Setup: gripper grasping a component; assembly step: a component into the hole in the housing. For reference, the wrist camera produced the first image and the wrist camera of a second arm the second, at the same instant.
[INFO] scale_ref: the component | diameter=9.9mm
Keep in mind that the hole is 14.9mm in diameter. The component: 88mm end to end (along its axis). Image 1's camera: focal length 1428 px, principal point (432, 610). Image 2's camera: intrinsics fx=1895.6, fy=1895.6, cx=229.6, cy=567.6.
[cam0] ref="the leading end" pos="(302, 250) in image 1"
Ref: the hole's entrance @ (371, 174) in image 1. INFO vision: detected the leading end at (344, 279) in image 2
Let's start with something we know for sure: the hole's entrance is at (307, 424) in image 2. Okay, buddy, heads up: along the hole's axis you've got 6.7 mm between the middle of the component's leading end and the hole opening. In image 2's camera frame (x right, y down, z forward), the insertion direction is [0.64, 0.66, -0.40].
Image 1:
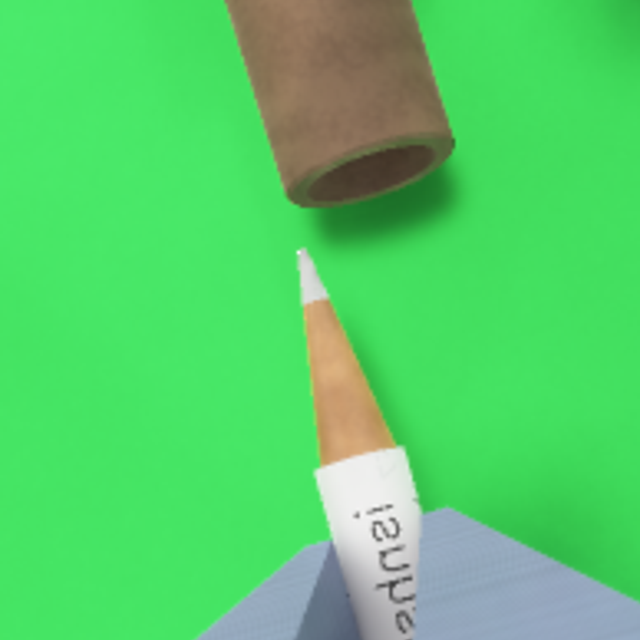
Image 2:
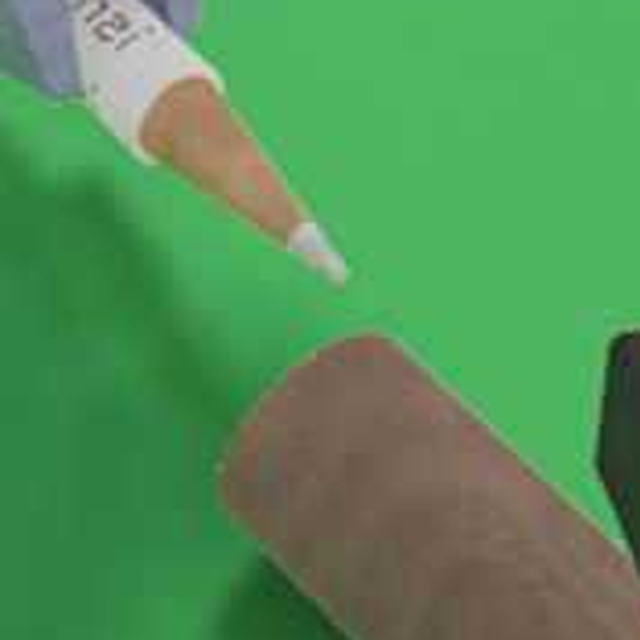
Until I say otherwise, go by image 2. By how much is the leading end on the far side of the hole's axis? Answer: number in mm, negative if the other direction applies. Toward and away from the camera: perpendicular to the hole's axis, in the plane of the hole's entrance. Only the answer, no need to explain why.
+0.5
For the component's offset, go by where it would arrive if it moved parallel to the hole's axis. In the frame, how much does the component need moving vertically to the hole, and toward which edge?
10.6 mm, toward the bottom edge
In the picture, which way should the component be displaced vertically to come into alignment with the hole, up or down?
Down
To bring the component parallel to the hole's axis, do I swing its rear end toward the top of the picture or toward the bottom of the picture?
down
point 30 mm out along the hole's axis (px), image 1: (453, 437)
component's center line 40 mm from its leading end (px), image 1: (401, 613)
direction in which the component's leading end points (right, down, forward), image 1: [-0.26, -0.96, -0.02]
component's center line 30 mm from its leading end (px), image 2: (130, 70)
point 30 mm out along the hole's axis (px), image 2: (83, 208)
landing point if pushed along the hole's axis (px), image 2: (399, 329)
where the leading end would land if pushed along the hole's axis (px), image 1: (283, 189)
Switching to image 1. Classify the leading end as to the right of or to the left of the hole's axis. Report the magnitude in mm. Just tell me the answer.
left, 9.6 mm
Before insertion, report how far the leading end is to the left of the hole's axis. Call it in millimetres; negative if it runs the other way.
+9.6
